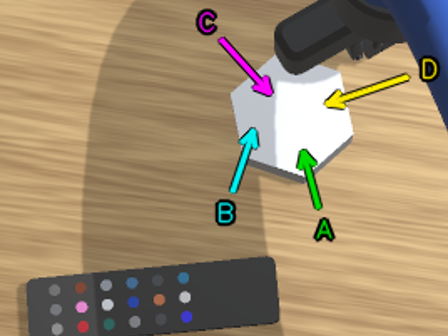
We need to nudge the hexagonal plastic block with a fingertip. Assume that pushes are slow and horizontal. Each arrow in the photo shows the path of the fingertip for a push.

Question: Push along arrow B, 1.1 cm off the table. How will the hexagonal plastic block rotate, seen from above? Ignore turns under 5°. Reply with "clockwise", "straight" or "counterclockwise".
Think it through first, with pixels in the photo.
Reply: The push goes from (233, 190) to (253, 131).
In the photo, it goes mostly up.
The center of mass is at (291, 118).
The push's line passes left of the center of mass.
Pushing up, left of the center of mass, turns it clockwise.
Answer: clockwise
